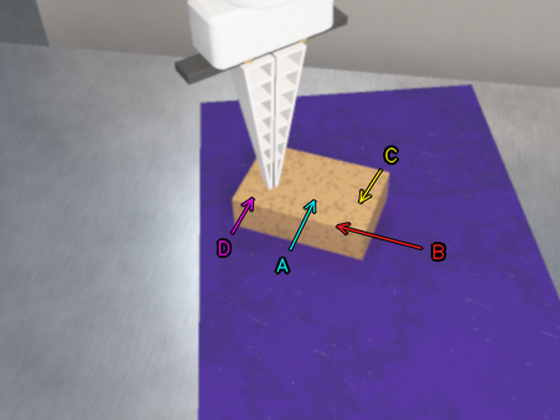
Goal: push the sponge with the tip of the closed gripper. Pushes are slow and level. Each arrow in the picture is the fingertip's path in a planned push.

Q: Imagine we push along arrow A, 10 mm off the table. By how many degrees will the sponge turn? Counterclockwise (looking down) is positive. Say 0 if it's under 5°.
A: 0
